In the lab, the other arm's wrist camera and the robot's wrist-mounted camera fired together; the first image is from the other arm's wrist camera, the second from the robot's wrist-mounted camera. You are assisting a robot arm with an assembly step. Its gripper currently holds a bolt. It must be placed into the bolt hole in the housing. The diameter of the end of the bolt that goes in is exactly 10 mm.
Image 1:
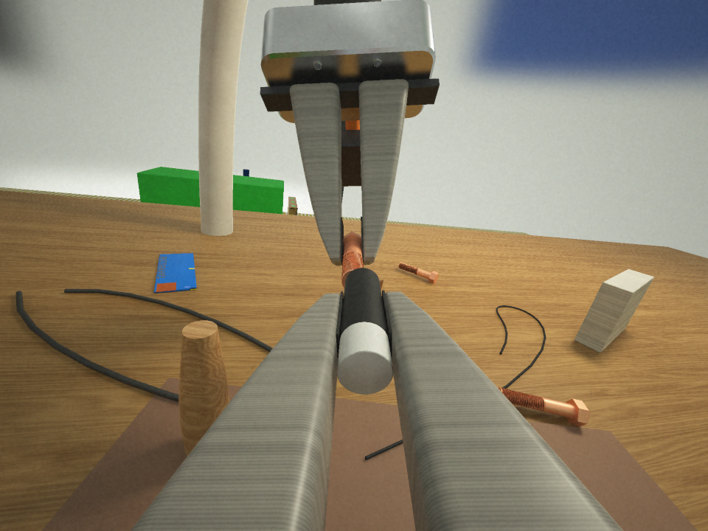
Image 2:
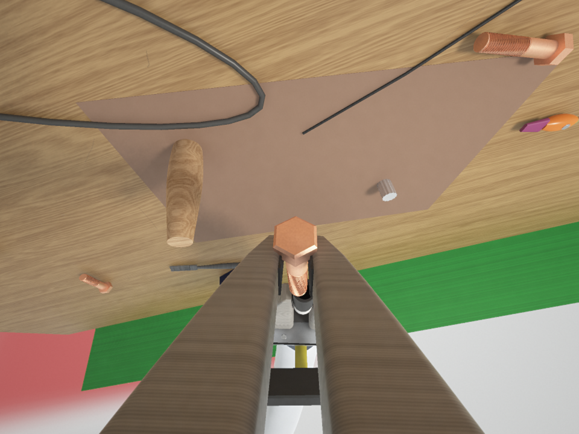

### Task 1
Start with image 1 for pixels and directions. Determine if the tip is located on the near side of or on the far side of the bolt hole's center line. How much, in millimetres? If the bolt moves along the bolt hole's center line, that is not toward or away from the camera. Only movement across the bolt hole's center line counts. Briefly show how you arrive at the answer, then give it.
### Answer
Image 1: tip at [353, 281], bolt hole at [362, 283]
Image 2: tip at [298, 287], bolt hole at [304, 290]
Let g be the gap along the axis, d the offset away from image 1's camera, and s the offset to the right in image 1
s ≈ -3.6 mm
In image 1 it looks 0.9 mm out along the axis: 0.44 g - 0.9 d - 0.03 s = 0.9
In image 2 it looks 0.7 mm out along the axis: 0.21 g + 0.96 d + 0.17 s = 0.7
Solving: g = 3.2 mm, d = 0.7 mm
Answer: 0.7 mm to the far side
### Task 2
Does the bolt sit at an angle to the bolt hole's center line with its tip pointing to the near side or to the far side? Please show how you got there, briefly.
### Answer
Tip at [353, 281]
50 mm back along its center line: [352, 249]
If it were straight, that would be at [354, 241]
The difference has a component of 7.6 px to the far side
At about 1.68 px/mm, that's 7.6 / 1.68 = 4.5 mm
Its tail end leans asin(4.5 / 50) = 5° that way, so its tip points to the near side
Answer: near side
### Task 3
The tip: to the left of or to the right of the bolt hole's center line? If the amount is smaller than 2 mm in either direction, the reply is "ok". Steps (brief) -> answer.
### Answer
Tip at [353, 281], bolt hole at [362, 283]
Gap along the axis ≈ 3.2 mm
Pushed straight in, it lands at [353, 284]
Its miss has a component of 9.2 px left
Scale that way ≈ 2.53 px/mm
Offset = 9.2 / 2.53 = 3.6 mm
Answer: left
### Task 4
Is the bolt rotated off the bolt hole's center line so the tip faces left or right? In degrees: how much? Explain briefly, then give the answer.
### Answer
Tip at [353, 281]
50 mm back along its center line: [352, 249]
If it were straight, that would be at [354, 241]
The difference has a component of 2.0 px left
At about 1.78 px/mm, that's 2.0 / 1.78 = 1.1 mm
Its tail end leans asin(1.1 / 50) = 1° that way, so its tip points right
Answer: 1 deg right
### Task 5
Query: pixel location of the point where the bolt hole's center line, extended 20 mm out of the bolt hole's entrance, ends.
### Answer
[361, 263]
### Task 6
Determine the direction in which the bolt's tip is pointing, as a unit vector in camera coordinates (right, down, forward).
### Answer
[0.01, 0.31, -0.95]
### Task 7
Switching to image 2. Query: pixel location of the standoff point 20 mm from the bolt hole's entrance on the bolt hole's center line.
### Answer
[305, 281]
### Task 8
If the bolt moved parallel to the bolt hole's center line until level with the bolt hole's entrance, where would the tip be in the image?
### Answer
[298, 289]
